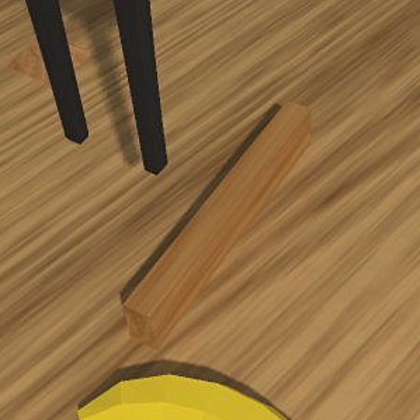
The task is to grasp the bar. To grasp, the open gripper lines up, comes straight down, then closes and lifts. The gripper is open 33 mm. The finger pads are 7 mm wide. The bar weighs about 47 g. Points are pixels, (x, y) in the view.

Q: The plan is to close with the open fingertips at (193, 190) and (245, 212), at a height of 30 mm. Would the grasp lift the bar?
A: No
